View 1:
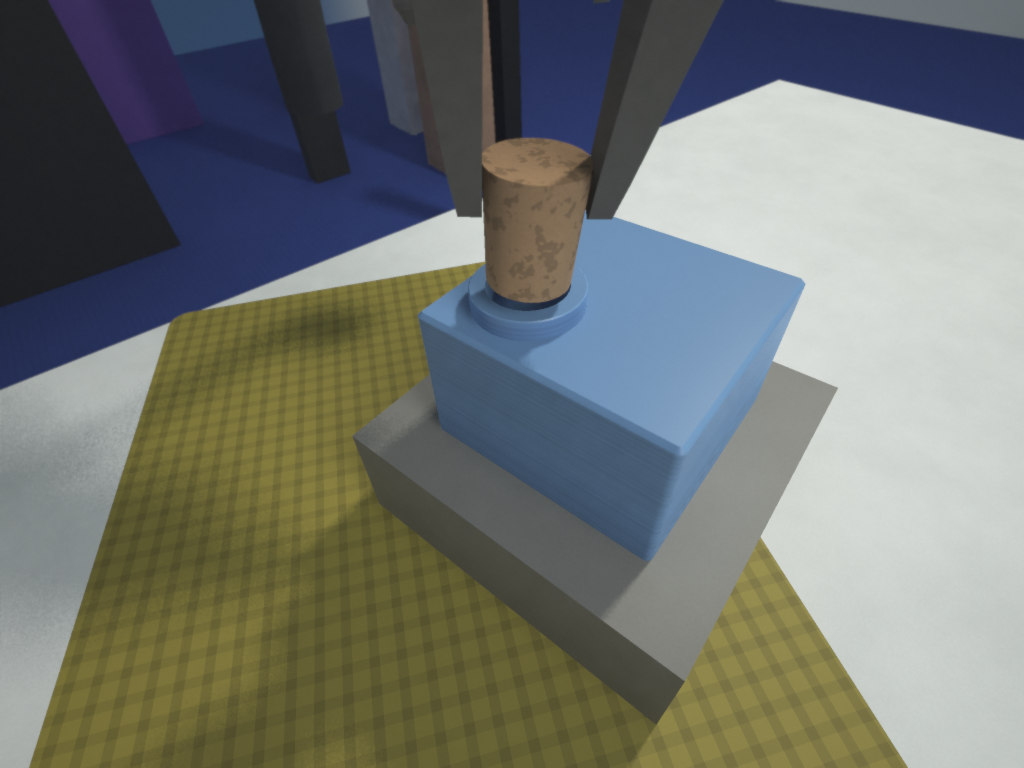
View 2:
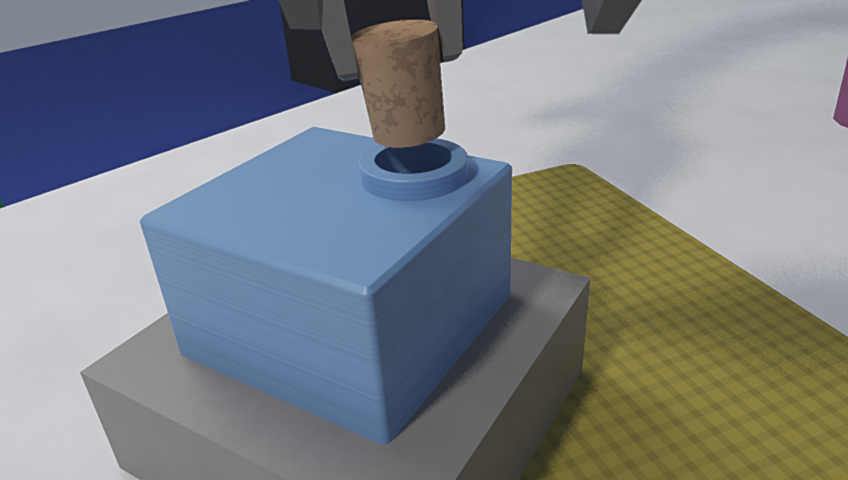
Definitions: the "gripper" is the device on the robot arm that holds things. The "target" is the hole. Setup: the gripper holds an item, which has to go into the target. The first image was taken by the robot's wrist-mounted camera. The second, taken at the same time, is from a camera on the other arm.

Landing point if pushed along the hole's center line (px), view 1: [528, 295]
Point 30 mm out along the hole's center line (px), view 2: [407, 74]
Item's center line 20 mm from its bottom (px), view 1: [533, 216]
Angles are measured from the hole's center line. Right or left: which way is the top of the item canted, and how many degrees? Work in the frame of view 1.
Right, 5 degrees
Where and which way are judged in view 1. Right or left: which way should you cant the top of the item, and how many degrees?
Left, 5 degrees
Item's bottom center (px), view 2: [409, 132]
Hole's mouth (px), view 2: [413, 157]
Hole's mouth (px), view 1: [527, 284]
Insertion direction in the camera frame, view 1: [0.04, 0.70, 0.72]
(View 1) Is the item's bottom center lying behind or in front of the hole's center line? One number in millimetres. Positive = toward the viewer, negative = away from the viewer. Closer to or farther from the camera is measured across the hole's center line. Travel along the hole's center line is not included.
6.2
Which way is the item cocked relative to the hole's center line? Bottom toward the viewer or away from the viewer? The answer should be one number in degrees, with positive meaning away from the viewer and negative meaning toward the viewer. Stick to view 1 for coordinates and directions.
0
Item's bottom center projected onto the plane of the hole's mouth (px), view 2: [410, 150]
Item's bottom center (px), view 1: [528, 276]
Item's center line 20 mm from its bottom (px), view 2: [400, 78]
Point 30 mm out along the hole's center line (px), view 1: [526, 196]
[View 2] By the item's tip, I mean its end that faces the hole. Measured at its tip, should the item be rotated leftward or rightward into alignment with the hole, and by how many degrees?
Leftward, 5°
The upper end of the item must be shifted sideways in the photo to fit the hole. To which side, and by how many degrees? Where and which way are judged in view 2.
Right, 5°
